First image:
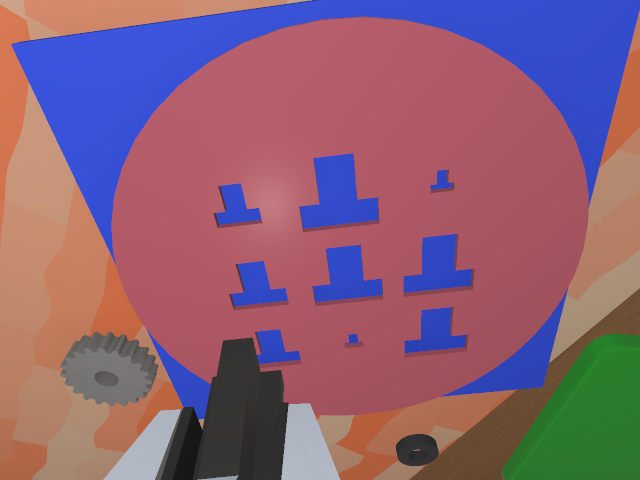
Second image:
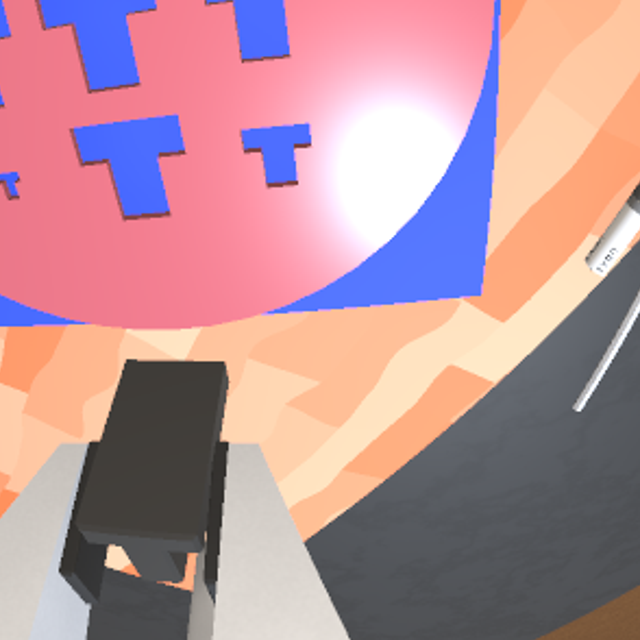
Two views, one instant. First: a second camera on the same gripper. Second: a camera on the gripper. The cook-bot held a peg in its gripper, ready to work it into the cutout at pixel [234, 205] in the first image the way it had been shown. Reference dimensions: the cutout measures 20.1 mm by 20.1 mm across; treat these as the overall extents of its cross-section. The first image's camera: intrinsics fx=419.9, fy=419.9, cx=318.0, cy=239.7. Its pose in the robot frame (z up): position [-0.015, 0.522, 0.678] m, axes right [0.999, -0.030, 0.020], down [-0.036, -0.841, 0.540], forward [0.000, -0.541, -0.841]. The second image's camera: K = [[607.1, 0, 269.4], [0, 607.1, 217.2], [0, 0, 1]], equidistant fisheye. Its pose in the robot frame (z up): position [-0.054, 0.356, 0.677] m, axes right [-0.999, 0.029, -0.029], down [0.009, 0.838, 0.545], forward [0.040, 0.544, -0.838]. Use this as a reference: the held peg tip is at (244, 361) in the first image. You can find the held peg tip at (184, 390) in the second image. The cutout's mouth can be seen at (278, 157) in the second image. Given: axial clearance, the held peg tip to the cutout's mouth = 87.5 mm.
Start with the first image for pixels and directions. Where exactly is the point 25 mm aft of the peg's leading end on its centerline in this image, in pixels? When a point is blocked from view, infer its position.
(233, 458)
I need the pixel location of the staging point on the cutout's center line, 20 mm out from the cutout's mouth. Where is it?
(227, 230)
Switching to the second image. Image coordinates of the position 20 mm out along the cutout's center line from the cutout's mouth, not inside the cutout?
(277, 191)
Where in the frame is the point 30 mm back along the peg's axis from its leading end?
(153, 537)
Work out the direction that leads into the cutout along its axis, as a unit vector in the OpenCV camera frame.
[0.03, -0.54, 0.84]
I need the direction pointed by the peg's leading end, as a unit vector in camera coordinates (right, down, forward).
[0.07, -0.55, 0.83]
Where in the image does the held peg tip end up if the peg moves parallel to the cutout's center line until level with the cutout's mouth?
(226, 162)
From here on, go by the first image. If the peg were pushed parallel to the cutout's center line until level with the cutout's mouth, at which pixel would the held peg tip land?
(270, 201)
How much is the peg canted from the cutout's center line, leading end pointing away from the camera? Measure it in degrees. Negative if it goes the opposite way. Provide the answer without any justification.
+0.9
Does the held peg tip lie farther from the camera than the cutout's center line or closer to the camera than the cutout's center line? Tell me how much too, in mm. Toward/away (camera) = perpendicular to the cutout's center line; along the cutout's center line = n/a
closer, 6.4 mm
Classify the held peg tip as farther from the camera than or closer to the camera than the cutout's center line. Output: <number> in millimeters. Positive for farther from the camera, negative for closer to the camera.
-6.4
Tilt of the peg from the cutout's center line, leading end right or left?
left
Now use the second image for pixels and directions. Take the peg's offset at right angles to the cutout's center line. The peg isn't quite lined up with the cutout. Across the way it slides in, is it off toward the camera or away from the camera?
away
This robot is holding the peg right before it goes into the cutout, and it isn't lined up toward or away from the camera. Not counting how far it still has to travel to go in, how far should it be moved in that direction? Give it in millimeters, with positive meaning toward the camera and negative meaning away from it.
+3.9 mm
